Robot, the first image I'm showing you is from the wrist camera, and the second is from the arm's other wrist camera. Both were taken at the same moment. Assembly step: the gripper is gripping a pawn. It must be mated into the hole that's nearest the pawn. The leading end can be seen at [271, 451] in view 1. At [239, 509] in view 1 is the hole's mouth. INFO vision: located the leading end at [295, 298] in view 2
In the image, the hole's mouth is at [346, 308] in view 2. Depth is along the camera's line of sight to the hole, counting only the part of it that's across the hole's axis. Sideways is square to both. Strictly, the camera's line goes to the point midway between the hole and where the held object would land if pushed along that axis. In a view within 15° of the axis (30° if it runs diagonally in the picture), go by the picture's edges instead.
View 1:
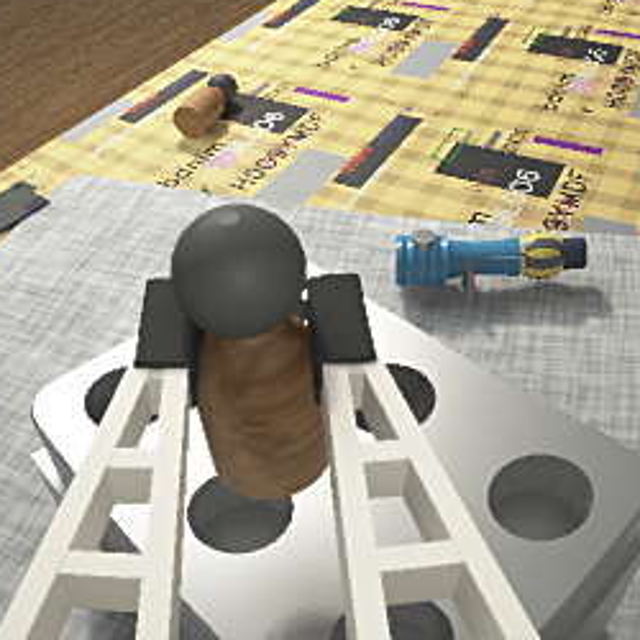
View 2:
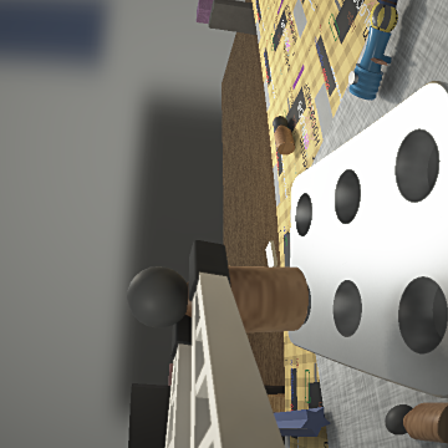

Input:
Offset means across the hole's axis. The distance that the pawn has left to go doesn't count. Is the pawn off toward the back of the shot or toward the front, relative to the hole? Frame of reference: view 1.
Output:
Toward the front
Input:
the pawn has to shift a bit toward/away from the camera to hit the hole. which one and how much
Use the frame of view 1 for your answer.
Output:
away, 4.8 mm
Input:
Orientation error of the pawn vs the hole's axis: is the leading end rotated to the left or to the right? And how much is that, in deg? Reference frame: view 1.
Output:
right, 1 deg
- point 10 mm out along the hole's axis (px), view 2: [324, 309]
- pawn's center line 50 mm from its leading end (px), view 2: [151, 296]
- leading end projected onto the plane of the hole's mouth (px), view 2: [358, 296]
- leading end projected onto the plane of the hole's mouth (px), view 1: [283, 519]
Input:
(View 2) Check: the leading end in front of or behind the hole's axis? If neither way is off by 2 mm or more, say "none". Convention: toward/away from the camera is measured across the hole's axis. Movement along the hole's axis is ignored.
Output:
in front
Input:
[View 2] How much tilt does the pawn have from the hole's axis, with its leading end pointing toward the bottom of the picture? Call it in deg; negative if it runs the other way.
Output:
-1
